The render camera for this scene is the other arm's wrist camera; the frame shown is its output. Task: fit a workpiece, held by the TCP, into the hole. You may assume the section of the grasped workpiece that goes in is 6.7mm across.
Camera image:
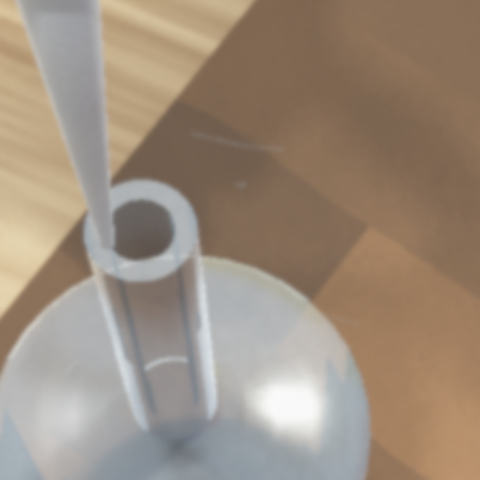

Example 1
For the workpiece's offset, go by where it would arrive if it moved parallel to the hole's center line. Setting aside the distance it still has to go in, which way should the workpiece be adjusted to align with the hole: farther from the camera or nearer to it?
Farther
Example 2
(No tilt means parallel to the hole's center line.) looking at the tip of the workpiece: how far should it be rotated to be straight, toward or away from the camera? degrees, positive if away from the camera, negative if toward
-2°
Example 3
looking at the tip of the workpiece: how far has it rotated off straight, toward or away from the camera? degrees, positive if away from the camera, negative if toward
+2°
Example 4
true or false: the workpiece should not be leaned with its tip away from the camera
true
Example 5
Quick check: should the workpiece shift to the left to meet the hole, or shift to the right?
It should shift to the right.
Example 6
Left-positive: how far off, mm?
3.5 mm
